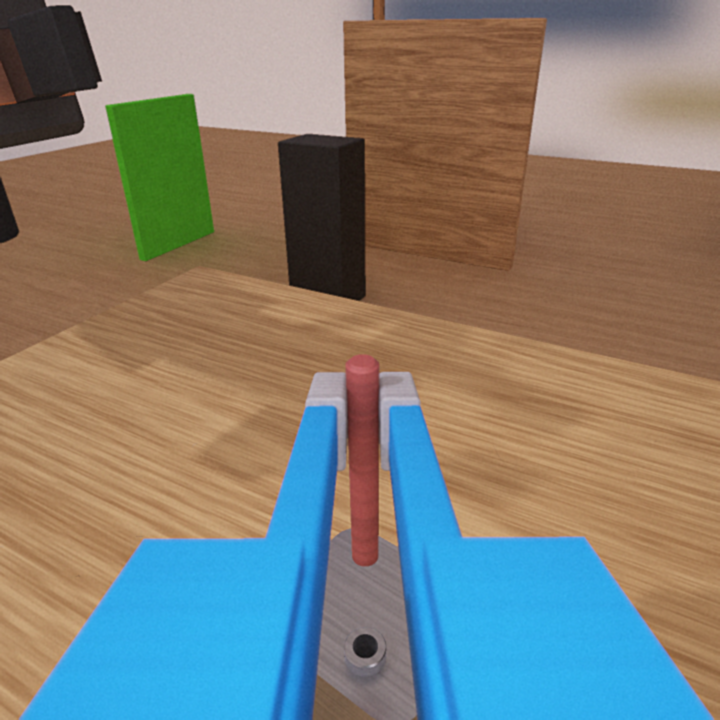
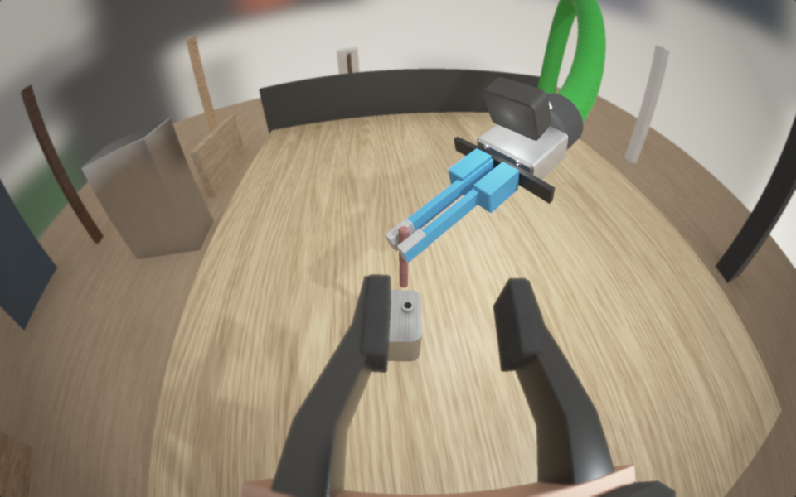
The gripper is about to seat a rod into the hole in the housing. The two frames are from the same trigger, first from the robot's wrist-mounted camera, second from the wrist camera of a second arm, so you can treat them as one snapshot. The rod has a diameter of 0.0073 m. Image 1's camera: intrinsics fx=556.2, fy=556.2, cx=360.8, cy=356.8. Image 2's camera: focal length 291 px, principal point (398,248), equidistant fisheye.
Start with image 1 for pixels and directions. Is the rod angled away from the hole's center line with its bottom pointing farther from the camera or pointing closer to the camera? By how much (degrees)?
farther, 0.7°

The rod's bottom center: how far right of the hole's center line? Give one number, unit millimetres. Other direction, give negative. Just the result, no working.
0.2

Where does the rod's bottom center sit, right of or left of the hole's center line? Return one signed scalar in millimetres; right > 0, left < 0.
0.2

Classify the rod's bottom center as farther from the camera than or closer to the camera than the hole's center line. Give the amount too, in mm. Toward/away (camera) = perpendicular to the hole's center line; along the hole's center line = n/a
farther, 4.2 mm

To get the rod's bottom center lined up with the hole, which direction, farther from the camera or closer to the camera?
closer

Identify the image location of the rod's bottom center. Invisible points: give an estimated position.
(365,557)

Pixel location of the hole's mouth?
(365,646)

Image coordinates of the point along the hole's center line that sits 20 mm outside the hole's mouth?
(364,603)

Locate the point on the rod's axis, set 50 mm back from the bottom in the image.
(363,411)

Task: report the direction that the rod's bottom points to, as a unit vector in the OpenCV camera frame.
[0.01, 0.85, 0.52]

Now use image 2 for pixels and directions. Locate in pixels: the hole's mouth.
(407,305)

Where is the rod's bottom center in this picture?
(403,285)

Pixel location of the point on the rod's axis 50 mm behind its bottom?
(403,242)

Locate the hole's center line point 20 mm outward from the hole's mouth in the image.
(407,292)

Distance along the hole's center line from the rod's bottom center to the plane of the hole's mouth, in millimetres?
33.9 mm

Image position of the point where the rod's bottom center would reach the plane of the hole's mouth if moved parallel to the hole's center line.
(404,307)

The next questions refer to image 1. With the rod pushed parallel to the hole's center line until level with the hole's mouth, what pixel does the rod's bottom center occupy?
(365,632)

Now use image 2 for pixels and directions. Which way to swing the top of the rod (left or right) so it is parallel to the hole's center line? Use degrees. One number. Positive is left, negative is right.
0.8

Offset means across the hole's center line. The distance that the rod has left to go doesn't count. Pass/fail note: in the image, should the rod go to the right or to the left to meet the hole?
To the right

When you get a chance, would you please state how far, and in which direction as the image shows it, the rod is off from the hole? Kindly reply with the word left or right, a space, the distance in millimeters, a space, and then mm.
left 3.5 mm
